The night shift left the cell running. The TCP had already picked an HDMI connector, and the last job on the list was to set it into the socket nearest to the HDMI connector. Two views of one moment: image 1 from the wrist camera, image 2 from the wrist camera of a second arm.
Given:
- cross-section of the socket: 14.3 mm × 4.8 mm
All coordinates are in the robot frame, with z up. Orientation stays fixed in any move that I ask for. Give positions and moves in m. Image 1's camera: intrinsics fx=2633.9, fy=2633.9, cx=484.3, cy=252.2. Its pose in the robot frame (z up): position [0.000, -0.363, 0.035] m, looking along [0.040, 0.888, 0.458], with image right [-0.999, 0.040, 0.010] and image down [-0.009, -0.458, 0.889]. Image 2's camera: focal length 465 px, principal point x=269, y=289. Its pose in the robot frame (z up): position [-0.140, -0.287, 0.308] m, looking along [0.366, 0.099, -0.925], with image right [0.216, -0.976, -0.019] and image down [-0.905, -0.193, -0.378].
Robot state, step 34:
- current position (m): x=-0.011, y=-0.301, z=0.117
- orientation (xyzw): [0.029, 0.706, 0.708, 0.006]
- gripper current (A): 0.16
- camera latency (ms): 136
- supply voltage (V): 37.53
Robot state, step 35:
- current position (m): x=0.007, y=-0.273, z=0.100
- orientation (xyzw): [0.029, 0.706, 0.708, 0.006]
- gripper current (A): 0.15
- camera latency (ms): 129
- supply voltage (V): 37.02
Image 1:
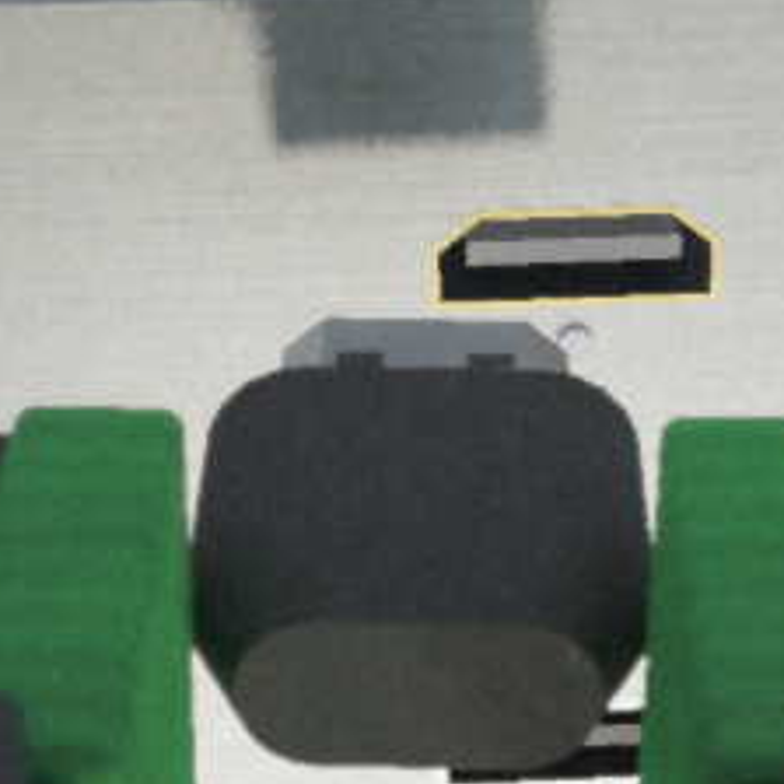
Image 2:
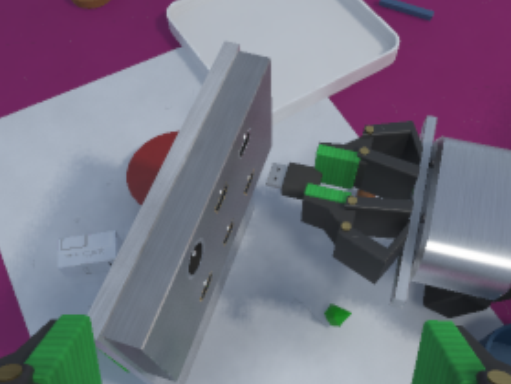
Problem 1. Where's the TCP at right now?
x=0.007, y=-0.273, z=0.100
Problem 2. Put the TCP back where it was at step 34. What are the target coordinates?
x=-0.011, y=-0.301, z=0.117
